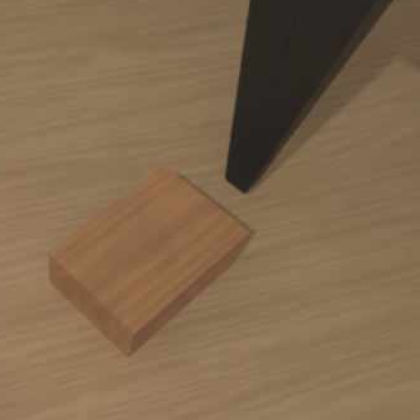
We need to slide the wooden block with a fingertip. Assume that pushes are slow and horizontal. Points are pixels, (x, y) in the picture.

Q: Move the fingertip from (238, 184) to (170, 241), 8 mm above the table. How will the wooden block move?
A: It slides along with almost no turn.
